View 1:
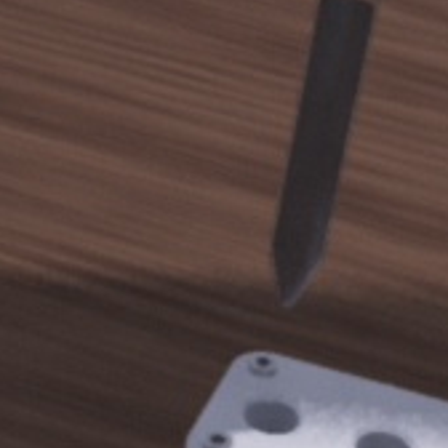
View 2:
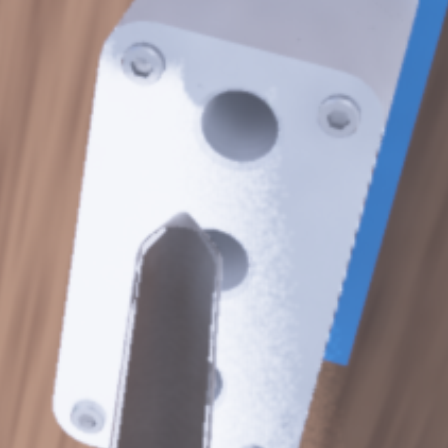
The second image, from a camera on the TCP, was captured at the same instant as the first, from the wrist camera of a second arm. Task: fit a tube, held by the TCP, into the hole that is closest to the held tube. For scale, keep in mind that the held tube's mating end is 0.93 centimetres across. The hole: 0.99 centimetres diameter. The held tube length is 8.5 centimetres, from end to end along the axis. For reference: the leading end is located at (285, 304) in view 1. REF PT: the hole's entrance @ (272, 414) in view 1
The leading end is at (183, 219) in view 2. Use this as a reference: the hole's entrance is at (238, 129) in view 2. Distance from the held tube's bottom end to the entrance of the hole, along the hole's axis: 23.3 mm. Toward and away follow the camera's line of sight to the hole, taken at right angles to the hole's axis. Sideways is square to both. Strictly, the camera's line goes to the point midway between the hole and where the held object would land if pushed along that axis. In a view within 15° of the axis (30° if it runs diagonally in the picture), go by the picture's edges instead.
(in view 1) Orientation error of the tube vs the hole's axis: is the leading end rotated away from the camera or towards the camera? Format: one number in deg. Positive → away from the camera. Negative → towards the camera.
-10
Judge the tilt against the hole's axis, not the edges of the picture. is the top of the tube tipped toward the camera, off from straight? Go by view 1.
no
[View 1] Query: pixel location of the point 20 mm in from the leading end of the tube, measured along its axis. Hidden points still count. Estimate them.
(310, 184)
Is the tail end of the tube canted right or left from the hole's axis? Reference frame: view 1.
right
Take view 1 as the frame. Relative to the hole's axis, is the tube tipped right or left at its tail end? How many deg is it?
4 deg right
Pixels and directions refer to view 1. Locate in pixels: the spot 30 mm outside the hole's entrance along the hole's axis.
(292, 263)
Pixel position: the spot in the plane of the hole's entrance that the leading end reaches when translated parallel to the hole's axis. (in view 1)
(270, 418)
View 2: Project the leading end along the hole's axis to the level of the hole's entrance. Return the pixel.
(226, 127)
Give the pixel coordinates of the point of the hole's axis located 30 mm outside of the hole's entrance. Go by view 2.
(181, 252)
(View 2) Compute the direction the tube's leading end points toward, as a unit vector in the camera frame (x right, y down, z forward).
[0.00, -0.61, 0.79]
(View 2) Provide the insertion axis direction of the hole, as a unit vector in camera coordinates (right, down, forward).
[0.18, -0.55, 0.82]
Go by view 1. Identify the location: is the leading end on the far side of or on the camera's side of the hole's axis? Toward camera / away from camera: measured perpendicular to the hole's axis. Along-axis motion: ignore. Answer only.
camera's side
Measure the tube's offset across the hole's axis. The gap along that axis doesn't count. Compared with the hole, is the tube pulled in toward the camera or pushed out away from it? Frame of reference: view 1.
Pulled in
